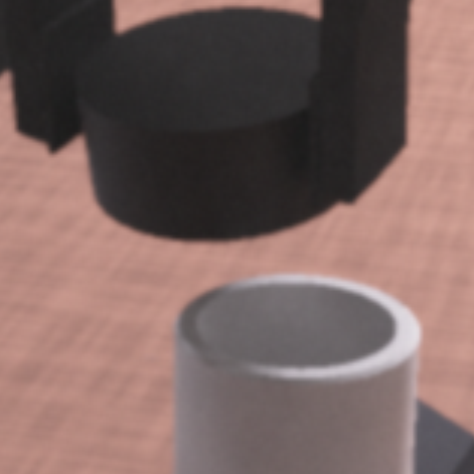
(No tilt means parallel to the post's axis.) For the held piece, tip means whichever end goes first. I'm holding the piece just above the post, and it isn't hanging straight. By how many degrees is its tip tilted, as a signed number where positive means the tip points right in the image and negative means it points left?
6°

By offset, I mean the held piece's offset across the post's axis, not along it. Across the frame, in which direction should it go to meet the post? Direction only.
right

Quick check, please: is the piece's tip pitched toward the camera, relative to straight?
No

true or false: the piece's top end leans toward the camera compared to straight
true

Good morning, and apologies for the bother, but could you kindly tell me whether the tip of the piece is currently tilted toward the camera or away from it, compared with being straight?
Away

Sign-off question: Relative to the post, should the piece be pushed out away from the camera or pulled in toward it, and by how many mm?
In toward the camera, 15 mm

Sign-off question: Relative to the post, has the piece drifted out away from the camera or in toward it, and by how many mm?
Out away from the camera, 15 mm
